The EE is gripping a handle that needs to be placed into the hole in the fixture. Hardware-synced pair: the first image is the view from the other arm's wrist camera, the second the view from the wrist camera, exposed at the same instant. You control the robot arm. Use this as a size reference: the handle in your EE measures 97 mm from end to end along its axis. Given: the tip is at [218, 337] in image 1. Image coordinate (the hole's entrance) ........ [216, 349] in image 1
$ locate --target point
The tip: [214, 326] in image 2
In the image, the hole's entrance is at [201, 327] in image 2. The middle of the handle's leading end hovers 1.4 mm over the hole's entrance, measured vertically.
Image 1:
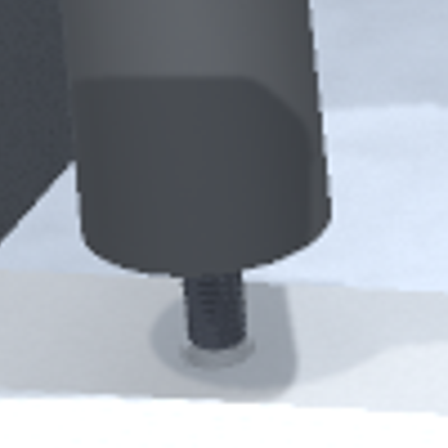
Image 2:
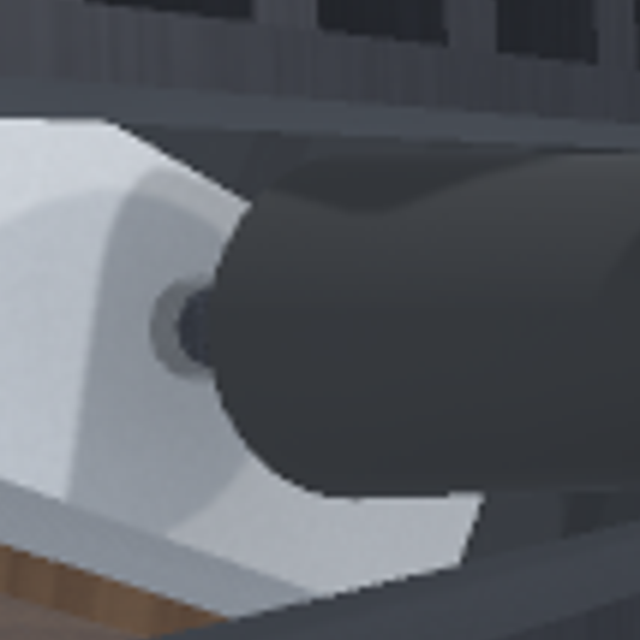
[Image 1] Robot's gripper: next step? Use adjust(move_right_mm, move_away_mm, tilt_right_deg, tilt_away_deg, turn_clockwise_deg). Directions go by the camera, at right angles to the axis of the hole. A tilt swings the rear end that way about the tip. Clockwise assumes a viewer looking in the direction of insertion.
adjust(-0.3, 0.0, 0, 0, 0)
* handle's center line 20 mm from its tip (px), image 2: [456, 323]
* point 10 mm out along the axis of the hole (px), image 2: [319, 326]
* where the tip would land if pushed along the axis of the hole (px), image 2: [198, 327]
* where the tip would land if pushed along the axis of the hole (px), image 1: [219, 349]
